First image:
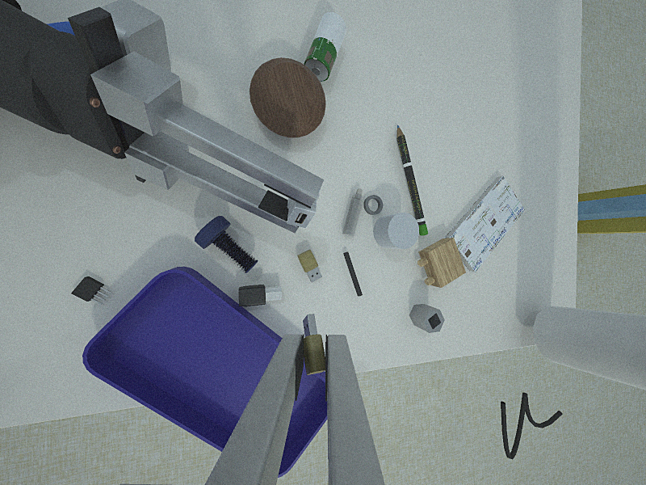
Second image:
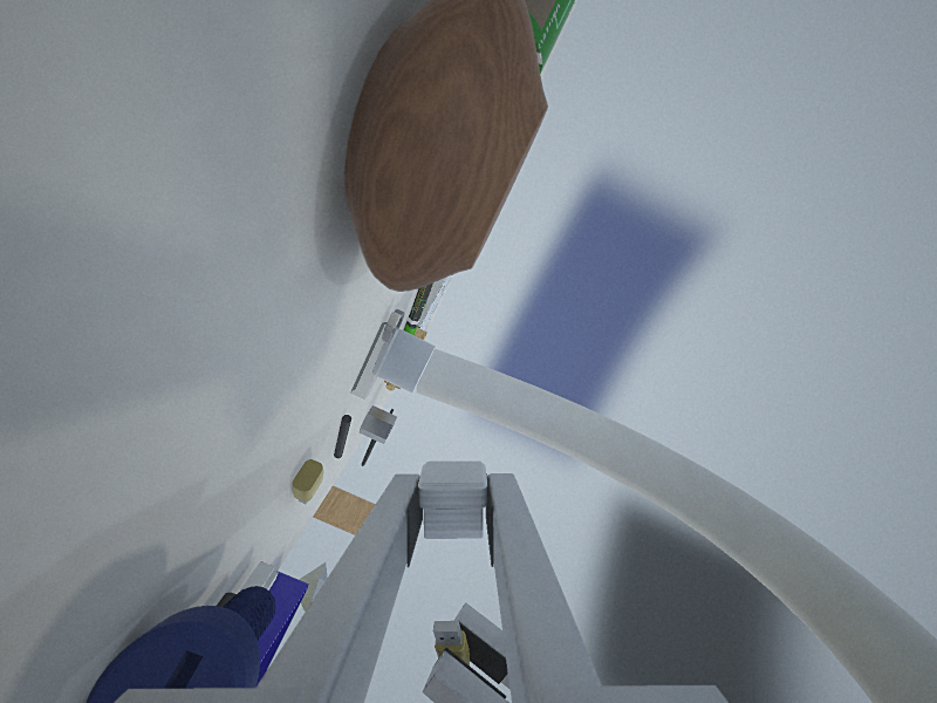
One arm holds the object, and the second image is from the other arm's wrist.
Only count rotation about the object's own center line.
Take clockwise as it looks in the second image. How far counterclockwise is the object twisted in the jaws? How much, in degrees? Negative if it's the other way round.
17
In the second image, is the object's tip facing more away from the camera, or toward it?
Toward
